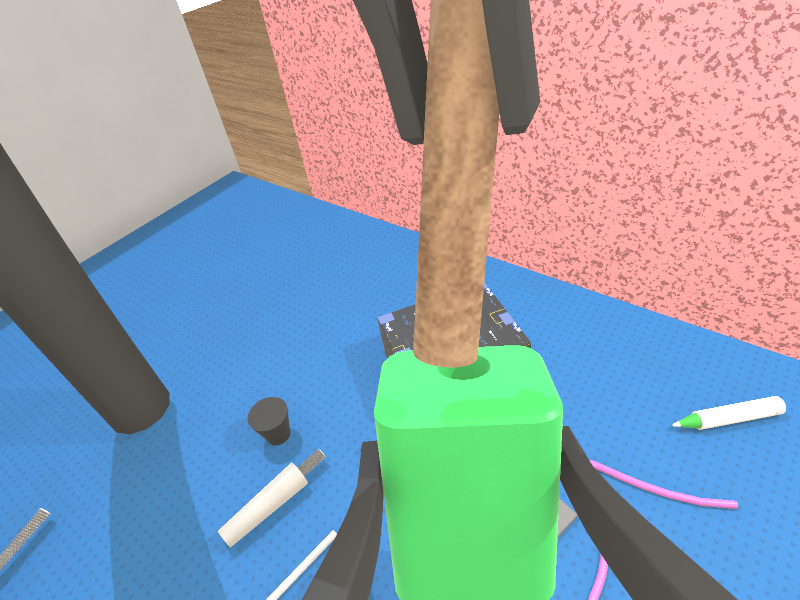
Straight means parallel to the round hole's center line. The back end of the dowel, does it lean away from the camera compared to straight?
Yes
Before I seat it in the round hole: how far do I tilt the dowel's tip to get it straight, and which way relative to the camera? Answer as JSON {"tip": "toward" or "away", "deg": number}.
{"tip": "away", "deg": 6}
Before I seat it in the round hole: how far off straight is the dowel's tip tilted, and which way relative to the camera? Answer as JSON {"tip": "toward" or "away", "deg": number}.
{"tip": "toward", "deg": 6}
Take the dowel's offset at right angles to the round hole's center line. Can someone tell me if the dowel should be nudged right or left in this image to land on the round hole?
It should be nudged right.
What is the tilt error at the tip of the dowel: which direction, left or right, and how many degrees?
Left, 7°
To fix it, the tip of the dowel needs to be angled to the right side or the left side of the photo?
It needs to be angled to the right side.
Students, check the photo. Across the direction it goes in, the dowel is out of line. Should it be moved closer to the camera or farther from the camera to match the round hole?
Farther
